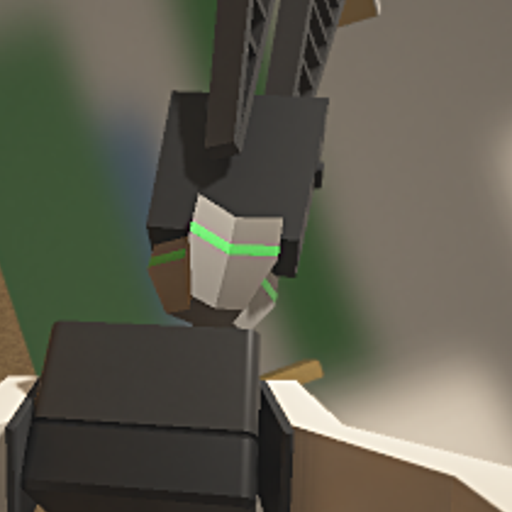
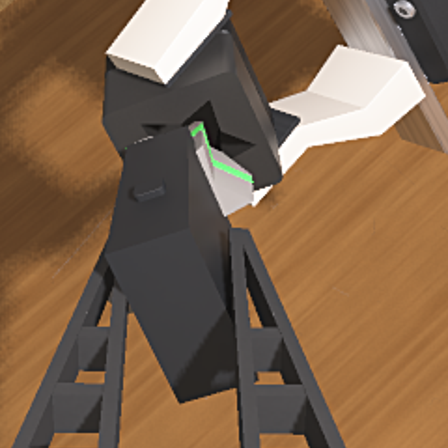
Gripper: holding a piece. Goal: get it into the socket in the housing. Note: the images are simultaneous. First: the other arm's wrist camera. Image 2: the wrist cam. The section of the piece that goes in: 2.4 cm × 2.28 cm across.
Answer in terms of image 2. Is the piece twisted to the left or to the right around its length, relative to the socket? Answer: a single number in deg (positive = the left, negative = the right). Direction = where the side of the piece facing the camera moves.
-1
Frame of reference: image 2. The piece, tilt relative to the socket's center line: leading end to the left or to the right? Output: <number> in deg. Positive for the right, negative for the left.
1
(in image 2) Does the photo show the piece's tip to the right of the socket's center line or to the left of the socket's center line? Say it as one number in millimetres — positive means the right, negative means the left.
-2.1
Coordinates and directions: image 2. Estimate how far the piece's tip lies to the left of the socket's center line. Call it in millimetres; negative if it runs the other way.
2.1
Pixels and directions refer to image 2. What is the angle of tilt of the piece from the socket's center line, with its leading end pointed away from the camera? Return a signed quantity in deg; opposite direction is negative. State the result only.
6
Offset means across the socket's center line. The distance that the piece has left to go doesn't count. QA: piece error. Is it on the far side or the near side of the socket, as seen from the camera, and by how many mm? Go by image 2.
Near side, 6.5 mm
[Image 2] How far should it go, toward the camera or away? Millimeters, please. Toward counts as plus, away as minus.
-6.5 mm
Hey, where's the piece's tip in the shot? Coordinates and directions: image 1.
[208, 319]
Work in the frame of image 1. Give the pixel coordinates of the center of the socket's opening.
[162, 368]
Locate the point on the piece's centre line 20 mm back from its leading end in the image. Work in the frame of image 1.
[227, 225]
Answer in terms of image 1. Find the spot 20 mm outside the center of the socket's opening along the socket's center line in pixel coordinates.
[174, 267]
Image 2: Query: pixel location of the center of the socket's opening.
[194, 149]
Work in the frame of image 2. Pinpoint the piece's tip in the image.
[184, 153]
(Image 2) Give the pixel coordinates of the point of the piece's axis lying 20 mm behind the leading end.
[184, 214]
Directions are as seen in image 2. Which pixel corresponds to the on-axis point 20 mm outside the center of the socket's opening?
[198, 215]
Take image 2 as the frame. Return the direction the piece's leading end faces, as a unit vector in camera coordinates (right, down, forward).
[0.01, -0.39, 0.92]
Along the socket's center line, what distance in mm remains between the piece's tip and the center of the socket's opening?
9.5 mm
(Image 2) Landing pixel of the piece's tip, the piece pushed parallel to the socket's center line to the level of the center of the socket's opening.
[182, 124]
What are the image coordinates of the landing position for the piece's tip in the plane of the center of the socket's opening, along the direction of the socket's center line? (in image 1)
[204, 370]
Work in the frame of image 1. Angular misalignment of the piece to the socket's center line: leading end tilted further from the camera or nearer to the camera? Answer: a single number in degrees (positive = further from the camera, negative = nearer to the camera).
1
